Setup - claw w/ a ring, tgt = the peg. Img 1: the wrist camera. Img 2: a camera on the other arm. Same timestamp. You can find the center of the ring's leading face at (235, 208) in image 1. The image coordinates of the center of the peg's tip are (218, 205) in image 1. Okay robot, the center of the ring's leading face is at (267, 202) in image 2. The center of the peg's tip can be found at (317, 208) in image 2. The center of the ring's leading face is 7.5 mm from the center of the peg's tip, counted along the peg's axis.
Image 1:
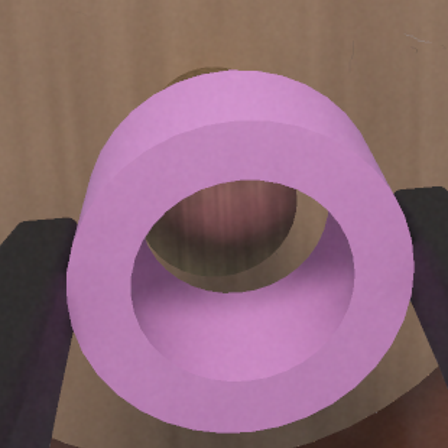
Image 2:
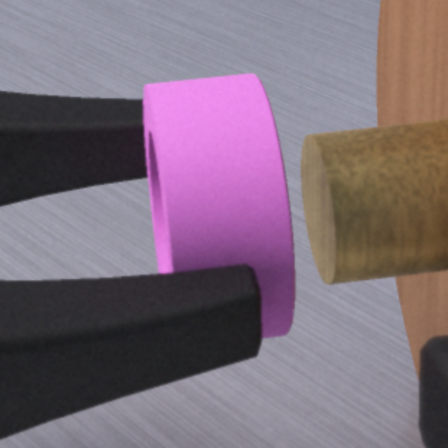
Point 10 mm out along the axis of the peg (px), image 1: (221, 247)
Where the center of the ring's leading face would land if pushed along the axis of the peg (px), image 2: (320, 196)
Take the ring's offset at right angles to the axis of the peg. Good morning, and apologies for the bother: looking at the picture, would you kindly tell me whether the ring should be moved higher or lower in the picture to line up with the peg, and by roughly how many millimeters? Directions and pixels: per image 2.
Lower, by 1.7 mm
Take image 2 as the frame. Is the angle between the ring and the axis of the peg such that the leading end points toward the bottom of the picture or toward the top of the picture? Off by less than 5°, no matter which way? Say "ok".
ok
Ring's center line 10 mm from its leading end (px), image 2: (195, 210)
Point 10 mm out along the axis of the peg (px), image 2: (247, 216)
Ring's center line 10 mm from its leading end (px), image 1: (241, 255)
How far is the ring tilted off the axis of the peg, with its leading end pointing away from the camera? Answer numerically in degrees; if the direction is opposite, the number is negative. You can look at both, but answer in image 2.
0
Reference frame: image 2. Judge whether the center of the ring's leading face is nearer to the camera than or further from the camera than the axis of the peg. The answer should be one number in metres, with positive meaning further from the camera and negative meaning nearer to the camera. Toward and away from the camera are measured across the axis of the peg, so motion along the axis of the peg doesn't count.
-0.0036
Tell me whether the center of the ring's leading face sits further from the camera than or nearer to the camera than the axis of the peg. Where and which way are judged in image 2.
Nearer
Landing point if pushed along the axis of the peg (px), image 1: (232, 179)
